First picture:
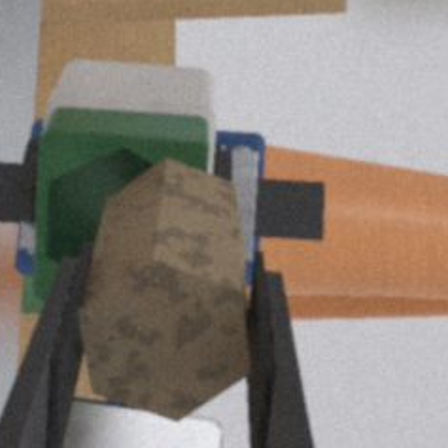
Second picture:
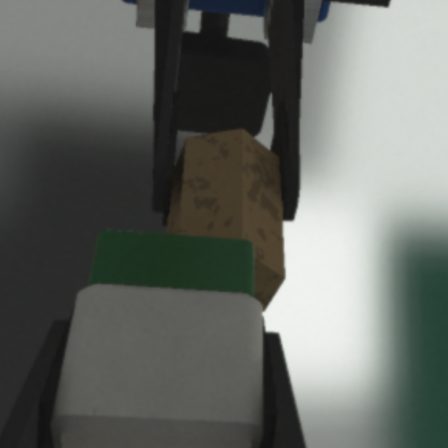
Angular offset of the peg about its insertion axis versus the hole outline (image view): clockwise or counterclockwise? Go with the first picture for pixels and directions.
counterclockwise
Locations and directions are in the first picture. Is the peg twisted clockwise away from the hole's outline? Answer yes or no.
No
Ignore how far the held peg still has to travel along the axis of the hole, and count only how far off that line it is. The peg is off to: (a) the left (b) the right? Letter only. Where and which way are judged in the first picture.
b
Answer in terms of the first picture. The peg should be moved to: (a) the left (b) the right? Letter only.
a
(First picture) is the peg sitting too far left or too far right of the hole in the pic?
too far right
